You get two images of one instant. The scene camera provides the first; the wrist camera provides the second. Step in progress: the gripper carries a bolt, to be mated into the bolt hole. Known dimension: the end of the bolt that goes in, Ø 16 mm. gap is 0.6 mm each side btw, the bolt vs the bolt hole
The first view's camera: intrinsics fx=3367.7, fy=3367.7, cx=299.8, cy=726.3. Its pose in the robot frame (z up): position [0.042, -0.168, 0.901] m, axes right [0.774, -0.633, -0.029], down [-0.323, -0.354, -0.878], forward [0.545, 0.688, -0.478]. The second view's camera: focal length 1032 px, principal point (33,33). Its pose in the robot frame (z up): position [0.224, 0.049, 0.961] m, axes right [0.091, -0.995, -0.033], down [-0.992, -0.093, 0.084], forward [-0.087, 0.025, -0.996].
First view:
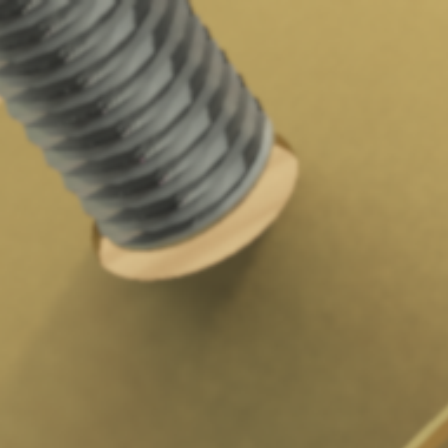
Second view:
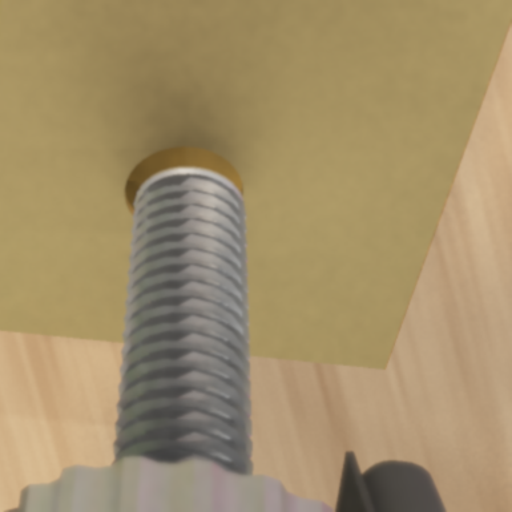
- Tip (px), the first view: (189,180)
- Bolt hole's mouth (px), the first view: (193,200)
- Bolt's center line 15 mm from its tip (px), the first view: (85,39)
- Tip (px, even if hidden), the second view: (189,202)
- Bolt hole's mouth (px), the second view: (183,193)
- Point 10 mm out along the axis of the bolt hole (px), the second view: (187,240)
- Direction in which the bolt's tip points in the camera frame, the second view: [0.14, -0.60, 0.78]
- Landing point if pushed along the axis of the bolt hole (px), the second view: (188,192)
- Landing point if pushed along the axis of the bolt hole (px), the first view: (200,201)
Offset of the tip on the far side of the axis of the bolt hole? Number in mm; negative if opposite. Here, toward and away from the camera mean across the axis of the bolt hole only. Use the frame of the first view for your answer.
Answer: -1
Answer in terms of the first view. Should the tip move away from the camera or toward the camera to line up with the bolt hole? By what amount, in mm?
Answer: Away, 1 mm
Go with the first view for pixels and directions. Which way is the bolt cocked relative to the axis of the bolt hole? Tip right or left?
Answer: Right
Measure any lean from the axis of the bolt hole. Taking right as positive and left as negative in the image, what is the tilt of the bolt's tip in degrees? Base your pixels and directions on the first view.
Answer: 7°
